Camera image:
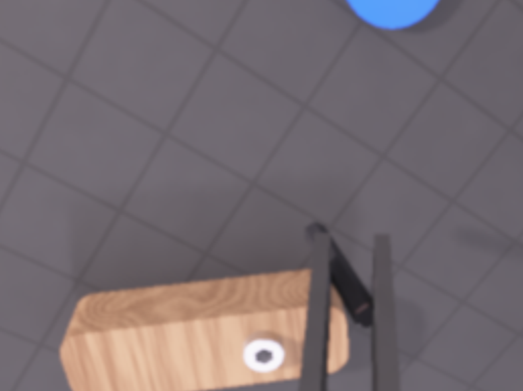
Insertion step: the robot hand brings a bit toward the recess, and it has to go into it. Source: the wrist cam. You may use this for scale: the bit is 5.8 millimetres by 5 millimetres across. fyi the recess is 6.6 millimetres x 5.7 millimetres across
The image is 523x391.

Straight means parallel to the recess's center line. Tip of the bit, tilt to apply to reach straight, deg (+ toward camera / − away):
4°

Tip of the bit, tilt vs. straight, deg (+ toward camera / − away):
-4°

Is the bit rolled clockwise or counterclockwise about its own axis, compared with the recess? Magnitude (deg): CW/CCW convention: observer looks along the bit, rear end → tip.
Hard to tell from this view: probably between 16 degrees clockwise and 14 degrees counterclockwise. I'd look again from closer, or from another side.

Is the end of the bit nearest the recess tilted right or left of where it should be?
left

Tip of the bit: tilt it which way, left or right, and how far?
9° to the right

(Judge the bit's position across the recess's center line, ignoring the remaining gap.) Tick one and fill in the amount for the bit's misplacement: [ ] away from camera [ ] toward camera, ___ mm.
Toward camera, 43 mm

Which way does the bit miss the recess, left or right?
right

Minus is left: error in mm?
16 mm

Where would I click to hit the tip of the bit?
[314, 231]

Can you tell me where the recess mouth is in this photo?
[264, 356]

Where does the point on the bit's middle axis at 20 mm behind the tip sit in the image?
[335, 265]

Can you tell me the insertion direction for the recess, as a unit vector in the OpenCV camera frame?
[-0.16, -0.51, 0.85]

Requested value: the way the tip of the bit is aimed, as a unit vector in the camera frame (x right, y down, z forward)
[-0.31, -0.43, 0.85]

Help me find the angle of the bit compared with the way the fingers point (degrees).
19

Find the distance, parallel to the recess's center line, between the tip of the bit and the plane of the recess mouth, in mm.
7 mm

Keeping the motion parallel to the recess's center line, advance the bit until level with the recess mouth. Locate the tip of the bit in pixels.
[311, 218]

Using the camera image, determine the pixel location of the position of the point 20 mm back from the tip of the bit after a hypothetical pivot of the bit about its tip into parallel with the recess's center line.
[321, 272]
